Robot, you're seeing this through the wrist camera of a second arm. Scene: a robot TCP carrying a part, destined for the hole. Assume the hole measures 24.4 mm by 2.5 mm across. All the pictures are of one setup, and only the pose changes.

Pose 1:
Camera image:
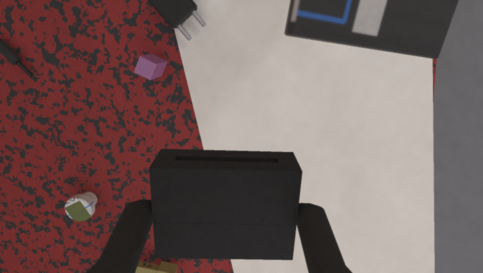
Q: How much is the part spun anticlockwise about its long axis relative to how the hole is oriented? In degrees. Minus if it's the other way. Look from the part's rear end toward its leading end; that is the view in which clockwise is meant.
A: +19
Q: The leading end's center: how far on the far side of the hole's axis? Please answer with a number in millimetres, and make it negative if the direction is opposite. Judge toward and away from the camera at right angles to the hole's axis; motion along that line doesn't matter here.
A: -21
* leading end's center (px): (367, 48)
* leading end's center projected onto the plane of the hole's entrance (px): (339, 221)
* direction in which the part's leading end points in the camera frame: [-0.15, 0.93, 0.33]

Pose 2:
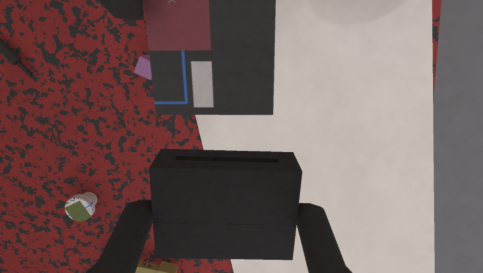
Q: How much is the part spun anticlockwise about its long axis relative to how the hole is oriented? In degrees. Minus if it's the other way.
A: -5
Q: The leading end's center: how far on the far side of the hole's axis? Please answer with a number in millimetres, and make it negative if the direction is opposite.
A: -5
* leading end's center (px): (214, 113)
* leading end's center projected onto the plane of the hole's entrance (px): (214, 167)
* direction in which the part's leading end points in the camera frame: [0.01, 0.95, 0.32]

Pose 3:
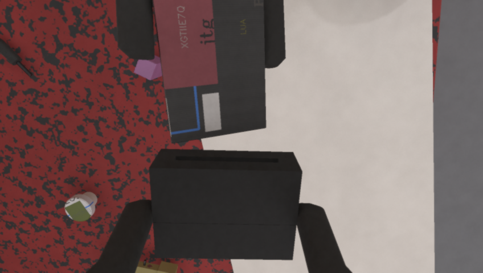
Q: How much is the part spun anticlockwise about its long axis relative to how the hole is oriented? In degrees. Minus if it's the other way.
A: +20
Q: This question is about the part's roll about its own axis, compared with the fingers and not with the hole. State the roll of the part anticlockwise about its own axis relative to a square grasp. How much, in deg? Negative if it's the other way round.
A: -5
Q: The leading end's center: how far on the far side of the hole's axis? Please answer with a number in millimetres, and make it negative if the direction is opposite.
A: +6
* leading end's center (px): (220, 134)
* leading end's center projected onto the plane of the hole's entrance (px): (220, 150)
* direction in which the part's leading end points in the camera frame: [0.05, 0.94, 0.33]

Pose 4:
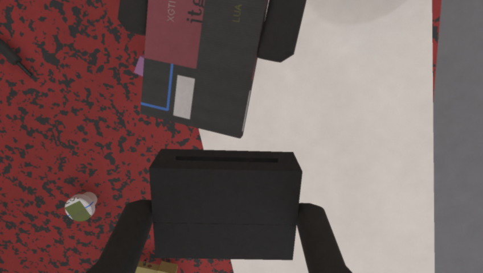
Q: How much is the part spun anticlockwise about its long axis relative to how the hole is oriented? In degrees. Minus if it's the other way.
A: -14
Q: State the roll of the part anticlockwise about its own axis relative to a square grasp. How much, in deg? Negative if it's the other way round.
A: -1
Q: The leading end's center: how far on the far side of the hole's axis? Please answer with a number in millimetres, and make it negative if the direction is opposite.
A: +1
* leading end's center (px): (190, 125)
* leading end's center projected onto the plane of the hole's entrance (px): (191, 158)
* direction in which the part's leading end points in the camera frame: [-0.17, 0.93, 0.32]

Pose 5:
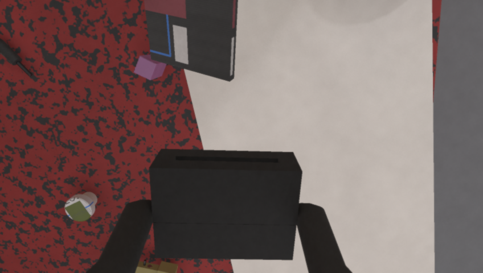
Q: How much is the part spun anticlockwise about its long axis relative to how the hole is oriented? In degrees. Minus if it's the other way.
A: -27
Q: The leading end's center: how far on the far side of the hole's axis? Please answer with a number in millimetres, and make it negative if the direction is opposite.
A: +15
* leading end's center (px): (190, 69)
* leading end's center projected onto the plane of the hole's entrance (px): (192, 138)
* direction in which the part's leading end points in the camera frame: [-0.06, 0.81, 0.59]

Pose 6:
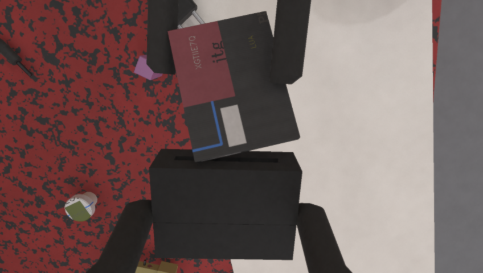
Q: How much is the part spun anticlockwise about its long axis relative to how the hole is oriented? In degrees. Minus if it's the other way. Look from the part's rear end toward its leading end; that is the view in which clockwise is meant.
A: +3
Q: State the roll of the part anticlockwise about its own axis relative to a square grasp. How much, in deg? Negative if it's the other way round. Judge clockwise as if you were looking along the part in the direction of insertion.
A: +17
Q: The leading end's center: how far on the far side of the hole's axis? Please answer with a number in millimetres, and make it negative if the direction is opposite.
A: -2
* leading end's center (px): (248, 150)
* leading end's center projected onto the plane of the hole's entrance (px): (247, 163)
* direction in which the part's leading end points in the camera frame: [0.23, 0.96, -0.17]

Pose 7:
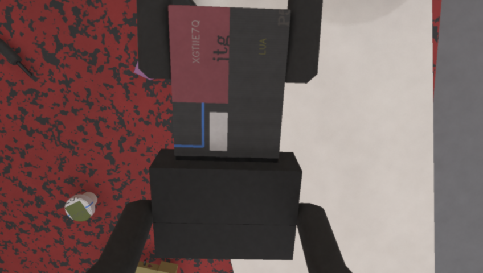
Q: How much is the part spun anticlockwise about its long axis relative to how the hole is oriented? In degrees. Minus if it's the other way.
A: 0
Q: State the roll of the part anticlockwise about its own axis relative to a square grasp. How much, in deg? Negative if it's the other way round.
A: 0
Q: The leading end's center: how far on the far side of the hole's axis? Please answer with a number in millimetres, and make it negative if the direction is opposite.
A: 0
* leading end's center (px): (227, 155)
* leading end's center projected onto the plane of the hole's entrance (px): (226, 159)
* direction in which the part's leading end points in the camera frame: [-0.03, 0.94, 0.33]

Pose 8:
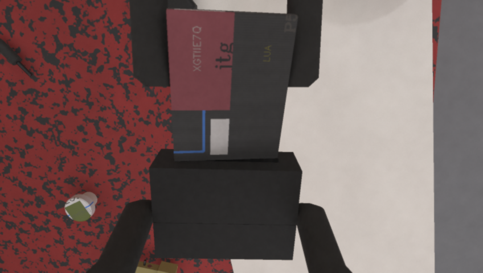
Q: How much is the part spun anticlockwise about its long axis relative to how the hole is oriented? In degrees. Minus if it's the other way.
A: +8
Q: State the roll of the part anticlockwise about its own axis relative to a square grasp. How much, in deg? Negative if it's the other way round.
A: 0
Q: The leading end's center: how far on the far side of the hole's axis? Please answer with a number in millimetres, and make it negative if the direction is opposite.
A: 0
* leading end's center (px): (226, 157)
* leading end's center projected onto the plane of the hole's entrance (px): (226, 159)
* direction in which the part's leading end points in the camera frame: [-0.06, 0.87, 0.49]
